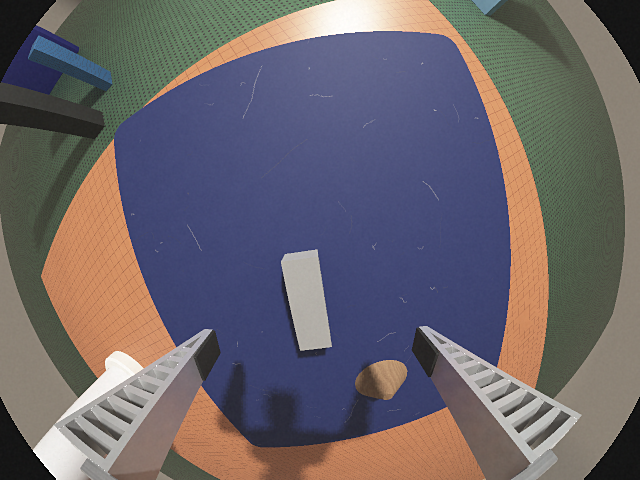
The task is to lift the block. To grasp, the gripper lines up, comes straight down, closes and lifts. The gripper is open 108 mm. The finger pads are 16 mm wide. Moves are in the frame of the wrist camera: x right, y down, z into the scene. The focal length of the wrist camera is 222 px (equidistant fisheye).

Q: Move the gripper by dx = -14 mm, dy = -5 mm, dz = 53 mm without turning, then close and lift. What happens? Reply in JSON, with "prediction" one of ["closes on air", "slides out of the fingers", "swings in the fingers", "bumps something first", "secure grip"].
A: {"prediction": "secure grip"}
